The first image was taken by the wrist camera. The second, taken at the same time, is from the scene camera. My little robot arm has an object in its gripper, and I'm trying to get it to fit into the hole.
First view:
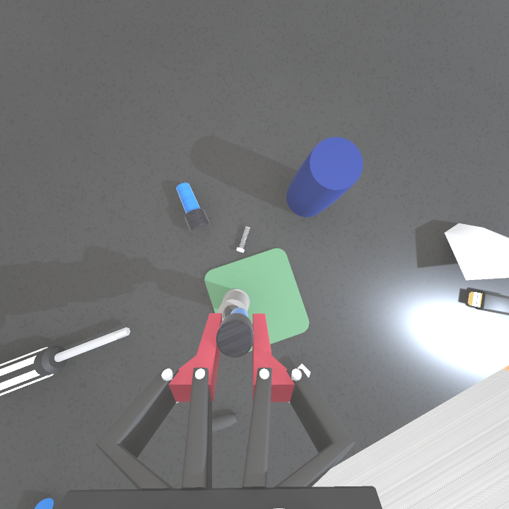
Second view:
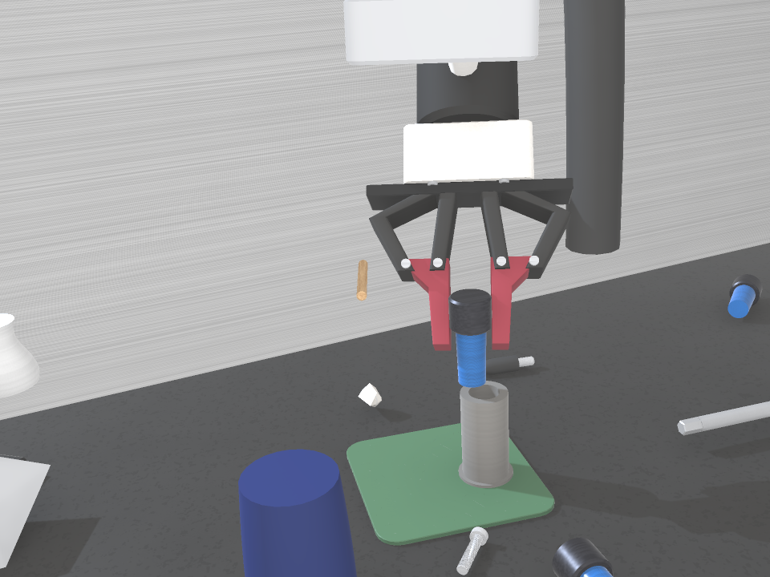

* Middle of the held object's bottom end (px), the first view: (239, 316)
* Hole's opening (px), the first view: (232, 314)
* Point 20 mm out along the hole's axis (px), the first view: (229, 322)
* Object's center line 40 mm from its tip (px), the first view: (235, 336)
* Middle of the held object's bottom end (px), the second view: (472, 381)
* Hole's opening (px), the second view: (484, 391)
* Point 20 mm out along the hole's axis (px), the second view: (483, 354)
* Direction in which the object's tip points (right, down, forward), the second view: [0.06, 0.93, 0.36]
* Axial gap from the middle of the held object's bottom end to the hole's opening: 6 mm
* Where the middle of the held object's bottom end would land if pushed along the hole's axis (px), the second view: (472, 392)
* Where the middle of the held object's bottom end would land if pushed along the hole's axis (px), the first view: (239, 314)

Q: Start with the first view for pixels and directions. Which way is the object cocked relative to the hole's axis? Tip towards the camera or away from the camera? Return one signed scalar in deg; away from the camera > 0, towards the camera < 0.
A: 0

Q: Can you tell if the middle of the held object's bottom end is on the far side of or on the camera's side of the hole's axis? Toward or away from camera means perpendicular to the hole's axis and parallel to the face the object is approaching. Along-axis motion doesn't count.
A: Camera's side

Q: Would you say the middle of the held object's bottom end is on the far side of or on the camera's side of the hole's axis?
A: Camera's side
